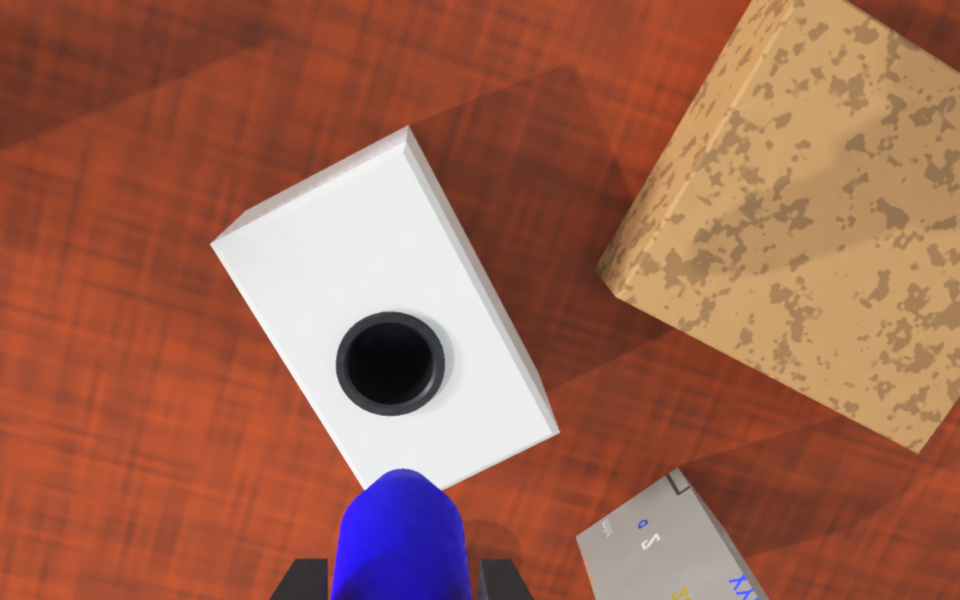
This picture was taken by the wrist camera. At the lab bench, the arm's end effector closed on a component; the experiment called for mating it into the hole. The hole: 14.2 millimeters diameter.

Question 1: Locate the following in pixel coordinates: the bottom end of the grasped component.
x=402, y=496
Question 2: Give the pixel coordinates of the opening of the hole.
x=390, y=366
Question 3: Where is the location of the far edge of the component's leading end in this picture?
x=400, y=523
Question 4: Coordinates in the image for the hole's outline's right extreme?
x=433, y=368
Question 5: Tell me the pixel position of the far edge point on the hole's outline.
x=388, y=406
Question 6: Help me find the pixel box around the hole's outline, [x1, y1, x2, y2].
[347, 325, 433, 405]
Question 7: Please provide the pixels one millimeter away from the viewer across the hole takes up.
5.7
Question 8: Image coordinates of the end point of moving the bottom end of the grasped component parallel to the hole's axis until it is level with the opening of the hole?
x=406, y=380
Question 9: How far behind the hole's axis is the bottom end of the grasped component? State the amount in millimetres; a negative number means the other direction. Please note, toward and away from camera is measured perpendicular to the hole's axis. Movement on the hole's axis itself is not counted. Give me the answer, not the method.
2.3
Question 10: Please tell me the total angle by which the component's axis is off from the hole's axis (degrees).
0.9
